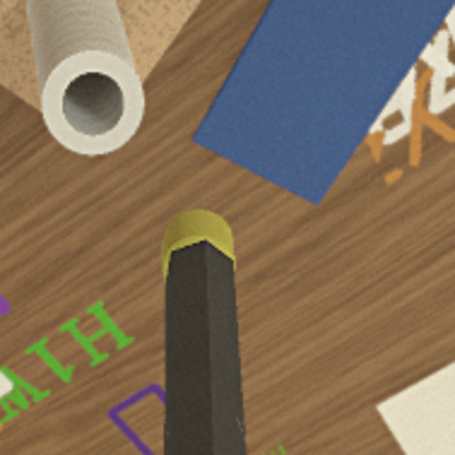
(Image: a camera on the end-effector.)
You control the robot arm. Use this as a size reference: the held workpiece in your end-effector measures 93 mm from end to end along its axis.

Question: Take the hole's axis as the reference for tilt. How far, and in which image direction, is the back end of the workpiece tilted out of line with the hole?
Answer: 8.5° to the left

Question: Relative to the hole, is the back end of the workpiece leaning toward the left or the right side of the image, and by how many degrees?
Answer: Toward the left side, 8.5 degrees

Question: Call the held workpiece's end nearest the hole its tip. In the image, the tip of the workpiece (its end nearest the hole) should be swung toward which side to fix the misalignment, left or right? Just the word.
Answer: left

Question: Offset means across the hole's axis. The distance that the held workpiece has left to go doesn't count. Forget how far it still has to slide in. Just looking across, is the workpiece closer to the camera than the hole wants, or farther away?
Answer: farther away

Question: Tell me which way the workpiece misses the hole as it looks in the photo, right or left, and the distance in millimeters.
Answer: Right, 11 millimeters
